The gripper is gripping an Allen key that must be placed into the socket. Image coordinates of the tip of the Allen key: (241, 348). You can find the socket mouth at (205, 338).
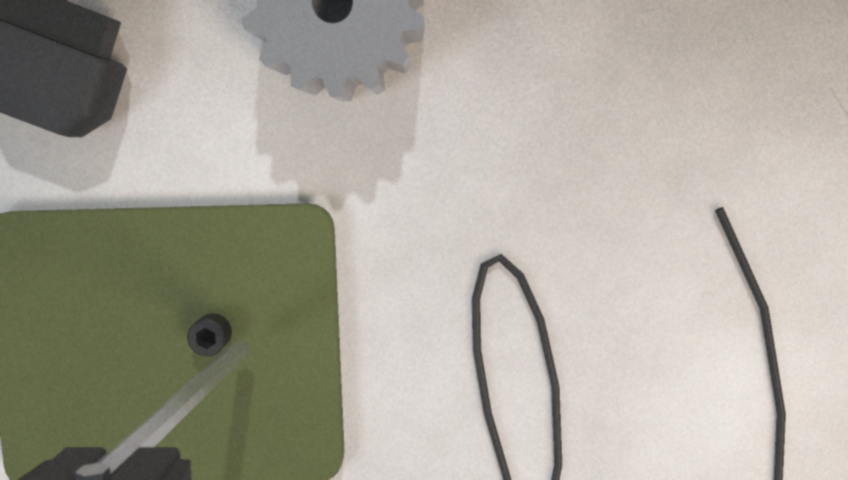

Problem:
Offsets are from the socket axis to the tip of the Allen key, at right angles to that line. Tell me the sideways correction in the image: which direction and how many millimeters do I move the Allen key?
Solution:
Left, 8.3 mm
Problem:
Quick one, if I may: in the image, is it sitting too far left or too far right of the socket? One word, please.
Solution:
right
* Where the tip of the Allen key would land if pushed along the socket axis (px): (242, 346)
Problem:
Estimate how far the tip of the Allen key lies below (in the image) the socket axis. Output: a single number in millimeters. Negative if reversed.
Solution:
1.8
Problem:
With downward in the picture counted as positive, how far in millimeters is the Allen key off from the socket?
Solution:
+1.8 mm
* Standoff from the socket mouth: 1.7 mm
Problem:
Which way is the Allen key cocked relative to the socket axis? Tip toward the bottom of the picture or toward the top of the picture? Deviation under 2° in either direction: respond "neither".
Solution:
neither
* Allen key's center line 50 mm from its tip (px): (151, 431)
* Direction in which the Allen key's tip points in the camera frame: [0.04, -0.12, 0.99]
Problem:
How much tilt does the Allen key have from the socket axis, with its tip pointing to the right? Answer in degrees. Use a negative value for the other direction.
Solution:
2
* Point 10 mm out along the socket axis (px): (192, 351)
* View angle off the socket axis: 22°
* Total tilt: 3°
